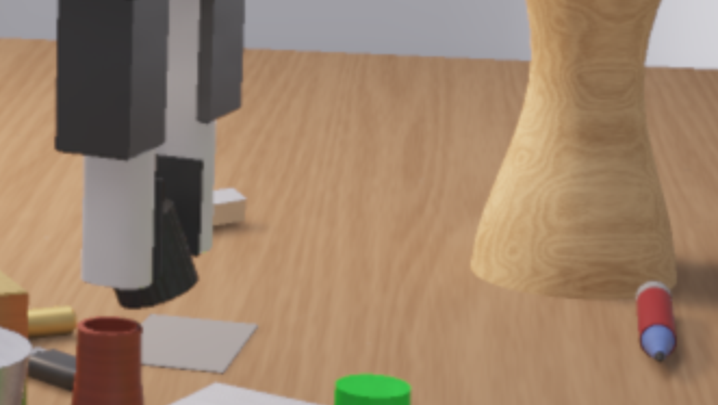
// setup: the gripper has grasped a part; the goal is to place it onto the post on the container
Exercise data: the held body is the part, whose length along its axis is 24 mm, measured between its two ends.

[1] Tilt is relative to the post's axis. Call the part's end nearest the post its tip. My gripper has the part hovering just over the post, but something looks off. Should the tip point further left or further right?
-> Further left.

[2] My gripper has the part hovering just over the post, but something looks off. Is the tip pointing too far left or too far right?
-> Too far right.

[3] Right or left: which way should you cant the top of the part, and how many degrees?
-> Right, 20 degrees

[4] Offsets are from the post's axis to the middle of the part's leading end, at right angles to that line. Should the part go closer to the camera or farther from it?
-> Closer

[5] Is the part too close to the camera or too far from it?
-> Too far

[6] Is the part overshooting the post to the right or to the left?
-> right

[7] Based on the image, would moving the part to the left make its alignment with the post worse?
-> No

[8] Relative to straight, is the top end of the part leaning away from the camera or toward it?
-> It leans 5 degrees toward the camera.
